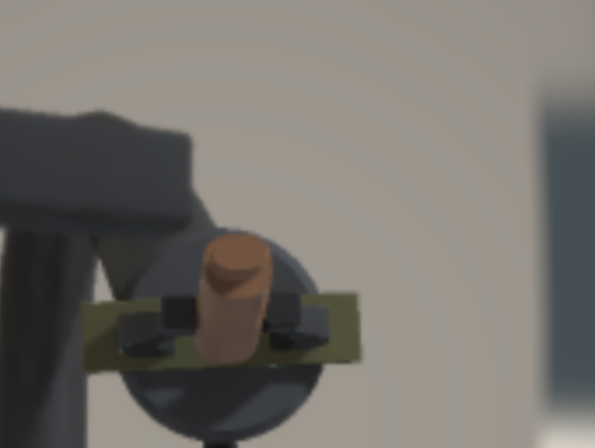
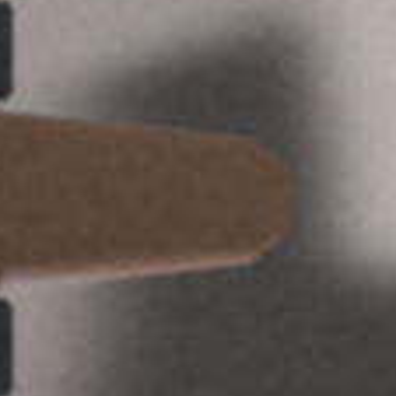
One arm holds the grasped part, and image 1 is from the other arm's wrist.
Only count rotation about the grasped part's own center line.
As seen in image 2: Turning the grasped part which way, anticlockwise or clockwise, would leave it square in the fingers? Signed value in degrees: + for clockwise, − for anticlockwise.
-2
